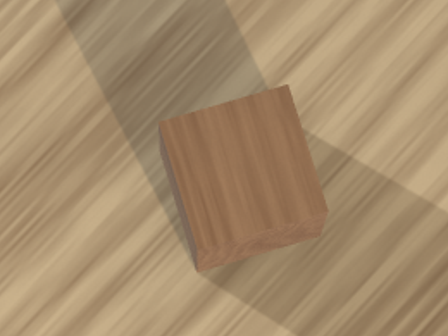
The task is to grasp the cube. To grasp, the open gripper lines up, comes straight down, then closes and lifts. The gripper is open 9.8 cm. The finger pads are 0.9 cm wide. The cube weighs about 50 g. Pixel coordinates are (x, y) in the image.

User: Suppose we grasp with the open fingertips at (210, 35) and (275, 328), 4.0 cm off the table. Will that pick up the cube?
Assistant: Yes
